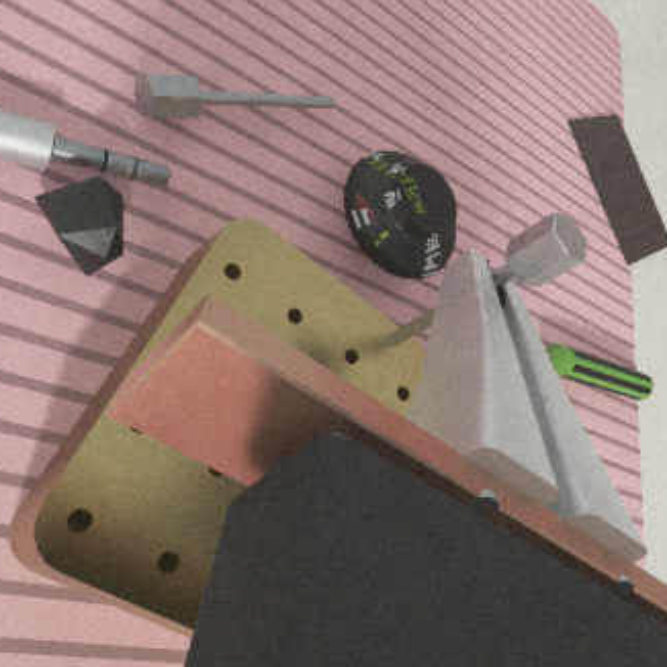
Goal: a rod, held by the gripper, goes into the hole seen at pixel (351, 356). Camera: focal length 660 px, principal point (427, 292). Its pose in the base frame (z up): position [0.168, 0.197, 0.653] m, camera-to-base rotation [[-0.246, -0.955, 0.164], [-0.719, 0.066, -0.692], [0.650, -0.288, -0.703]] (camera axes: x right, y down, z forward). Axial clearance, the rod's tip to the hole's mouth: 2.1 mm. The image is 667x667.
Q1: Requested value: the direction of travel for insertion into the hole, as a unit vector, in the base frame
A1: [0.00, 0.00, -1.00]

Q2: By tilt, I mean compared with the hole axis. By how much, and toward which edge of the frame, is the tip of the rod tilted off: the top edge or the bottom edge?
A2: 6° toward the bottom edge

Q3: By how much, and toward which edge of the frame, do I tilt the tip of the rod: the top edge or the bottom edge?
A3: 6° toward the top edge

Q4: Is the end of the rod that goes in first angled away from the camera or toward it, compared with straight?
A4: toward

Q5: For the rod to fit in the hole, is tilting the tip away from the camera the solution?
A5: Yes

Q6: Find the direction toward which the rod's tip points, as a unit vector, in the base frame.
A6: [-0.12, 0.04, -0.99]

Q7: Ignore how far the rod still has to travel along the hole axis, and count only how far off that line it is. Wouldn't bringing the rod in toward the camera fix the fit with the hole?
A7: Yes

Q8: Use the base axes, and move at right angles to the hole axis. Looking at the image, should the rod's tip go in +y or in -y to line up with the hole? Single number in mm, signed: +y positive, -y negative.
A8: 13

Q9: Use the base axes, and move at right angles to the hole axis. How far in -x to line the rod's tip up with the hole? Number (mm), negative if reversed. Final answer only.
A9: 2

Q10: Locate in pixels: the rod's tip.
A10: (390, 341)

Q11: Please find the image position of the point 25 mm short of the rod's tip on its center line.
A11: (446, 308)

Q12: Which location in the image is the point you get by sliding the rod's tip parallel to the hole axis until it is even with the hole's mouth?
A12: (385, 343)

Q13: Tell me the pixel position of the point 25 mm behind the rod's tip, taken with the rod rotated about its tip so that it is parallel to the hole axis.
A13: (446, 319)

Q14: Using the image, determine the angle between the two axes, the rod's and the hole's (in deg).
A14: 7

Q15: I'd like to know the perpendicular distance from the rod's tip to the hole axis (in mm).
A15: 14
